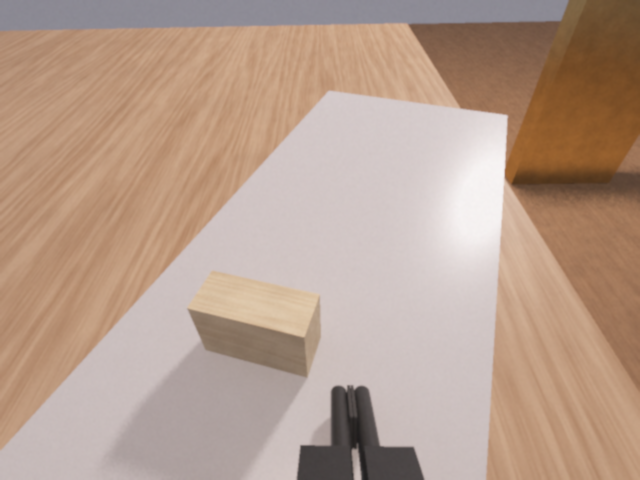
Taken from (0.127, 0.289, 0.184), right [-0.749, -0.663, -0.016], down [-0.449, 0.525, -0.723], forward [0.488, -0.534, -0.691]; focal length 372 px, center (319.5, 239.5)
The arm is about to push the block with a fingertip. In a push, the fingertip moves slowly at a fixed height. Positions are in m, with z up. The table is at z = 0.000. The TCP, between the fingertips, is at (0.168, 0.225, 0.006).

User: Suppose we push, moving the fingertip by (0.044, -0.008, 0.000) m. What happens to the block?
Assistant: It slides, and turns counterclockwise by about 15° (seen from above).

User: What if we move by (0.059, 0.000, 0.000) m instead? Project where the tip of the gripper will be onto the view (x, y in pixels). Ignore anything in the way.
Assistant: (265, 328)
